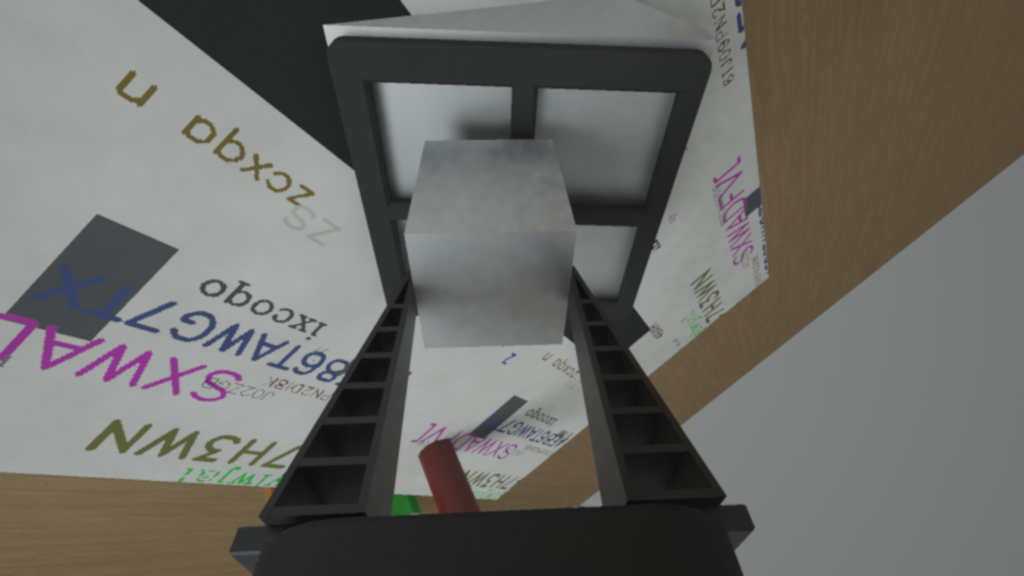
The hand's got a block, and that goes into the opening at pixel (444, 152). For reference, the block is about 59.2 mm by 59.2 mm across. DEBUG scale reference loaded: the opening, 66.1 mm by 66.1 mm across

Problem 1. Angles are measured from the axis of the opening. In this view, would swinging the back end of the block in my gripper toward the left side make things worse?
No
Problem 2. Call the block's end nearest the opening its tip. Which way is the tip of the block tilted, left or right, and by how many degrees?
Left, 2 degrees
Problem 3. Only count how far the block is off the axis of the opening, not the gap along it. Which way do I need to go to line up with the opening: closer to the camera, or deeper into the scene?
Closer to the camera.
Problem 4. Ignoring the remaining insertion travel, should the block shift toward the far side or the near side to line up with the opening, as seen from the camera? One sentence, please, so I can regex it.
It should shift toward the near side.
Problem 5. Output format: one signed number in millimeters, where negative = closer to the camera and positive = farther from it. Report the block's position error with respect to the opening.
10.7
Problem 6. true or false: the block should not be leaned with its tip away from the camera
true
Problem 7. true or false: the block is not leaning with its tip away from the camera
false
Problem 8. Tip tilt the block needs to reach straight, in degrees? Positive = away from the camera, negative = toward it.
-4°
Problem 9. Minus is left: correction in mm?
-25.7 mm
